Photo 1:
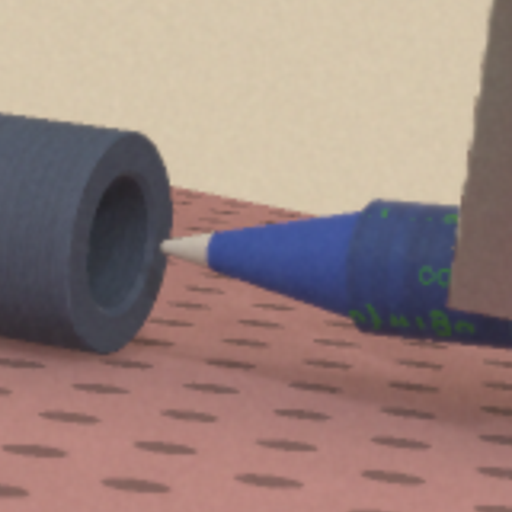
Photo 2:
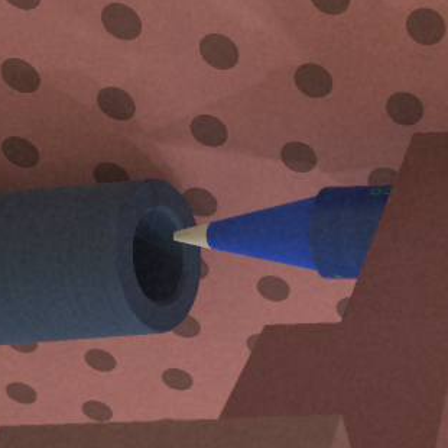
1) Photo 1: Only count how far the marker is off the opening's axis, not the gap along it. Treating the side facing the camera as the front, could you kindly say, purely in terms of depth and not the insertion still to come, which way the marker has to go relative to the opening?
Toward the front

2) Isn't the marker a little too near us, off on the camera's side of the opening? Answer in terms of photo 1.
No

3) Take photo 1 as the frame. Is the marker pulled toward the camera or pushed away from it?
pushed

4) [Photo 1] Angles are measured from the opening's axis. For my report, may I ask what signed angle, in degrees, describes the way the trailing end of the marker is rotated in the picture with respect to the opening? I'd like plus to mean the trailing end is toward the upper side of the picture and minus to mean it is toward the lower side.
+3°

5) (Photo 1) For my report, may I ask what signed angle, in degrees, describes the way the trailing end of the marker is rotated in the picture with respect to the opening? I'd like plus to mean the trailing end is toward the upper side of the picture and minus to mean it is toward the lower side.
+3°

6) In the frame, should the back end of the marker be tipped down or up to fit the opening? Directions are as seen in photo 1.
down

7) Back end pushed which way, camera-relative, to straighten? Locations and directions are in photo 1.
Away from the camera.

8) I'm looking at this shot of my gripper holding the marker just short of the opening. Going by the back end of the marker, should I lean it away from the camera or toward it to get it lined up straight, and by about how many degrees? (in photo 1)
Away from the camera, 2°
